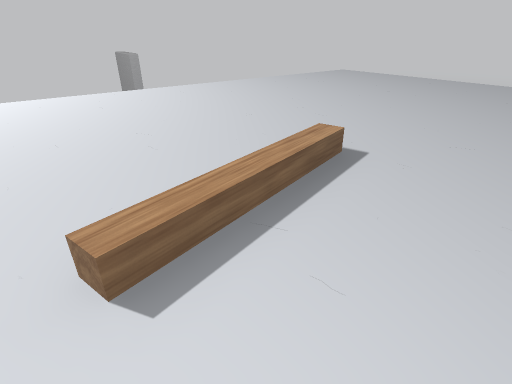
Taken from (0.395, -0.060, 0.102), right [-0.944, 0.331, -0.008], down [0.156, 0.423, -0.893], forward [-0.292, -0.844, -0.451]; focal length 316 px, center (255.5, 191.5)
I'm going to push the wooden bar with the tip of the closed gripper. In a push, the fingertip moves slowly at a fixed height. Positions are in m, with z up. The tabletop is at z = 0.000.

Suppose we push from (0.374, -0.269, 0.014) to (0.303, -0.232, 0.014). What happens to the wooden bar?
It slides, and turns counterclockwise by about 15° (seen from above).
